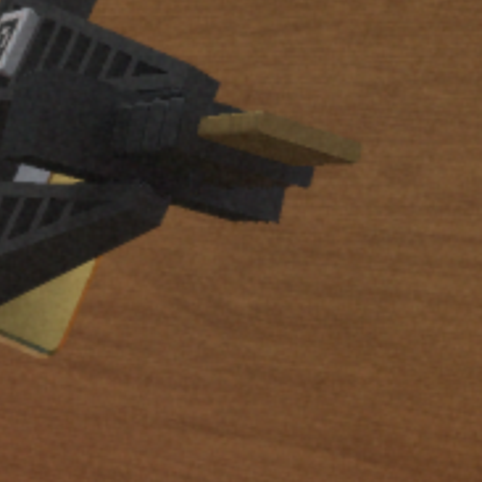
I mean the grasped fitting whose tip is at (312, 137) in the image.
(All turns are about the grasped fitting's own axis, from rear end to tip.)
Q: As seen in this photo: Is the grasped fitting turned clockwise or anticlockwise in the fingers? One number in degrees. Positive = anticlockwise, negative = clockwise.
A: 13
